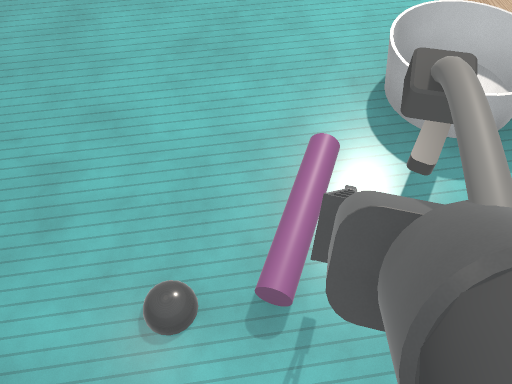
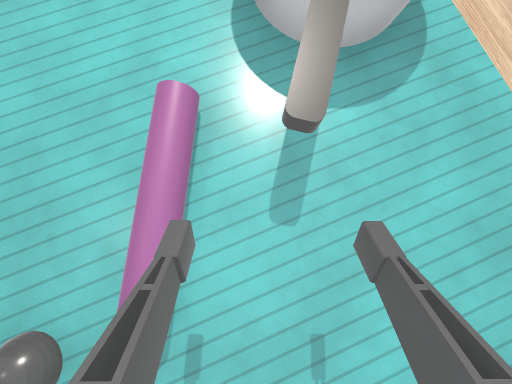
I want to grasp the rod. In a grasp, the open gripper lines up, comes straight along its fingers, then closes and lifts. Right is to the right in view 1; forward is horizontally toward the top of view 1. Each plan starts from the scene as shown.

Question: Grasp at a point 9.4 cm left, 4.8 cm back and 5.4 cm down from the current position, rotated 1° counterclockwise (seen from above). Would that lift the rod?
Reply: No.

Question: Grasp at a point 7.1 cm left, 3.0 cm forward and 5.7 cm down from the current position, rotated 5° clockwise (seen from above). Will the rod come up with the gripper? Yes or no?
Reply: Yes

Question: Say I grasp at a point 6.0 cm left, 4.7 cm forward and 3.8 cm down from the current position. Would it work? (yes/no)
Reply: no

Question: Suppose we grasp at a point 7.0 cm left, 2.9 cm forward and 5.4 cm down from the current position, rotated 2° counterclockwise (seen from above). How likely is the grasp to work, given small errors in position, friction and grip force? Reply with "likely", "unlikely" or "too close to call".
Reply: likely

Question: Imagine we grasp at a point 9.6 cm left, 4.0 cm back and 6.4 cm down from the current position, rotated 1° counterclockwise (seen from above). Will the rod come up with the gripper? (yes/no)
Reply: yes

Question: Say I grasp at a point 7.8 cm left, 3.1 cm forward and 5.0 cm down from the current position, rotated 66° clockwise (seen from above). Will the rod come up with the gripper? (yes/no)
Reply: no
